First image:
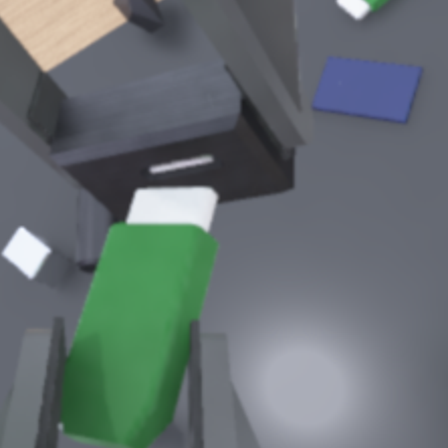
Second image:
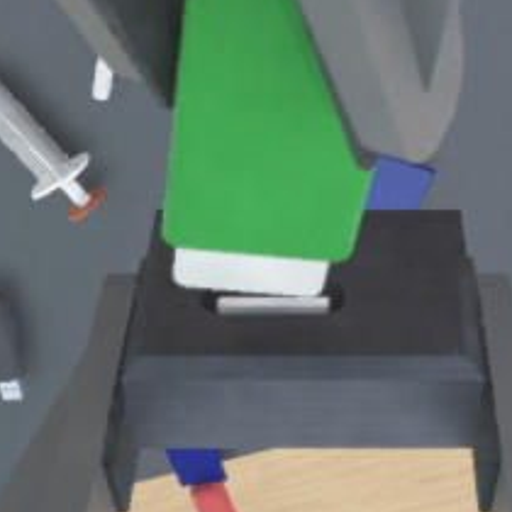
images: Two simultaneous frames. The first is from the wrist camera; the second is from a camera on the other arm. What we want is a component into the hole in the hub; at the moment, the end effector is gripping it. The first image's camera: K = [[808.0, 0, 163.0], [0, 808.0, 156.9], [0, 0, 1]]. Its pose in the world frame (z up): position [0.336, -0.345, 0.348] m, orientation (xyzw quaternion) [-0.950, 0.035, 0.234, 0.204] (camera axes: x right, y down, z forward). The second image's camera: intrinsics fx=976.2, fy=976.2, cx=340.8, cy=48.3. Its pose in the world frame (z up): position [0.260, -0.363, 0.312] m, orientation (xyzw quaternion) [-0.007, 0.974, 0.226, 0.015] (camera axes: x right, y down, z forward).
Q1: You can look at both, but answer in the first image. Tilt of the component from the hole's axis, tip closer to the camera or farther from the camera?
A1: Closer
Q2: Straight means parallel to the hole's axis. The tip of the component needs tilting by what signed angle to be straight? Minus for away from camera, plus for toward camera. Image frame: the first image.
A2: -5°
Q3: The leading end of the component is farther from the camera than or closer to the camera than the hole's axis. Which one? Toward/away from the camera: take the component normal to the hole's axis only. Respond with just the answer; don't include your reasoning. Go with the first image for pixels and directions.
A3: Closer
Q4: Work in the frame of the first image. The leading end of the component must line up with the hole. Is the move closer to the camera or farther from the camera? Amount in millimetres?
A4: 4.7 mm farther
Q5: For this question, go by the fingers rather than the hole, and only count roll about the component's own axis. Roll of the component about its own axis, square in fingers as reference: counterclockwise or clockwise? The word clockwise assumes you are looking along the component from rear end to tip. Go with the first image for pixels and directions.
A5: Counterclockwise
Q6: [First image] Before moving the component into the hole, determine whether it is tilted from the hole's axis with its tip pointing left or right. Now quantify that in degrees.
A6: 9° right
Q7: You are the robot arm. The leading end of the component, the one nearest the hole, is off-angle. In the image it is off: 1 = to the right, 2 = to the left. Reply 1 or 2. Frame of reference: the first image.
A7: 1
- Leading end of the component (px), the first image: [176, 193]
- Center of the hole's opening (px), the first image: [180, 168]
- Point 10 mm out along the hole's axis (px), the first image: [175, 213]
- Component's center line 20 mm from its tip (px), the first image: [146, 293]
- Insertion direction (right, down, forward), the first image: [0.11, -0.83, 0.55]
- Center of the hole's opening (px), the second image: [273, 297]
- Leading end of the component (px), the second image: [248, 278]
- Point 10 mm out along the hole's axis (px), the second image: [269, 241]
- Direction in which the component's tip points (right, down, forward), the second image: [-0.18, 0.79, 0.59]
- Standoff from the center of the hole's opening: 8.5 mm
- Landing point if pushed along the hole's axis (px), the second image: [252, 325]
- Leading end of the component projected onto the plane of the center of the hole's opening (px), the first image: [180, 155]
